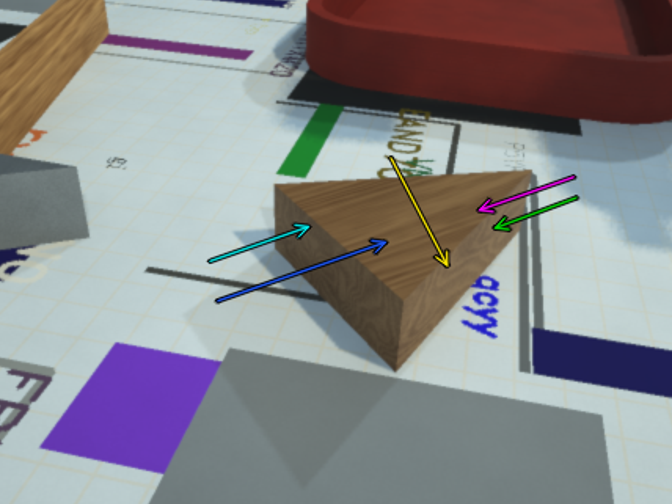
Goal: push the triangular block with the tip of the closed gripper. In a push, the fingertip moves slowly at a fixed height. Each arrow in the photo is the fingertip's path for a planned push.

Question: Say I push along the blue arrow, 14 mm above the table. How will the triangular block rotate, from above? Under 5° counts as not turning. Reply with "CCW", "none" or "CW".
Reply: none
